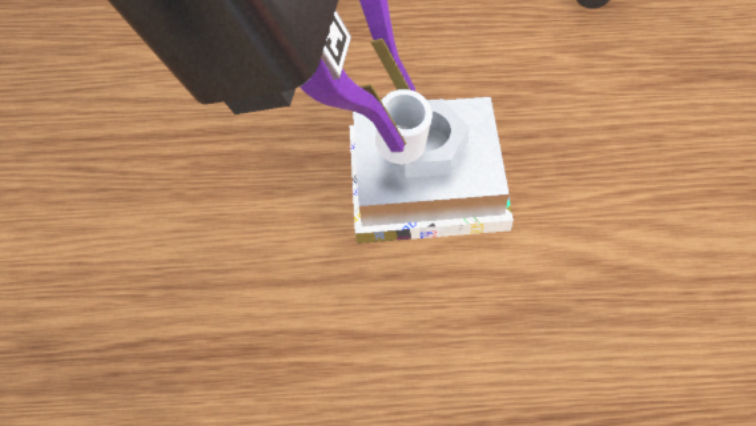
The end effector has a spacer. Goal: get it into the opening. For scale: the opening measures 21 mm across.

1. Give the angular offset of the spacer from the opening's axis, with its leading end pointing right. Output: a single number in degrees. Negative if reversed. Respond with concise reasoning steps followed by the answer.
Leading end at x=400, y=141
20 mm back along its center line: x=404, y=114
If it were straight, that would be at x=398, y=106
The difference has a component of 6.3 px right
At about 2.78 px/mm, that's 6.3 / 2.78 = 2.3 mm
Its back end leans asin(2.3 / 20) = 7° that way, so its leading end points left
=> -7
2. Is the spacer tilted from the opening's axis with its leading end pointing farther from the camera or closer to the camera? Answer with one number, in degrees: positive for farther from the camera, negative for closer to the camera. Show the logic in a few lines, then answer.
Leading end at x=400, y=141
20 mm back along its center line: x=404, y=114
If it were straight, that would be at x=398, y=106
The difference has a component of 6.7 px closer to the camera
At about 2.12 px/mm, that's 6.7 / 2.12 = 3.2 mm
Its back end leans asin(3.2 / 20) = 9° that way, so its leading end points farther from the camera
=> 9
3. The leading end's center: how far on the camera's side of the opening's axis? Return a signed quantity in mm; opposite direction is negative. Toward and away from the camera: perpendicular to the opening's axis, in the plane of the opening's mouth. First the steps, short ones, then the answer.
Leading end at x=400, y=141, opening at x=424, y=130
Gap along the axis ≈ 2.0 mm
Pushed straight in, it lands at x=400, y=145
Its miss has a component of 14.1 px closer to the camera
Scale that way ≈ 2.01 px/mm
Offset = 14.1 / 2.01 = 7.0 mm
=> 7.0
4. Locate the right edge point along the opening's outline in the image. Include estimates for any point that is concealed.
x=451, y=129
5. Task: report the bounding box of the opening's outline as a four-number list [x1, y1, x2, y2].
[397, 110, 451, 151]
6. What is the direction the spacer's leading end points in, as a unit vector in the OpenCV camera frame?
[-0.12, 0.38, 0.92]
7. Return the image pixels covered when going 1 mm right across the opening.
2.5
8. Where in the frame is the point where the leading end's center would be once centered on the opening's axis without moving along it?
x=424, y=127
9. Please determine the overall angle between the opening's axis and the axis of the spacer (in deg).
11°
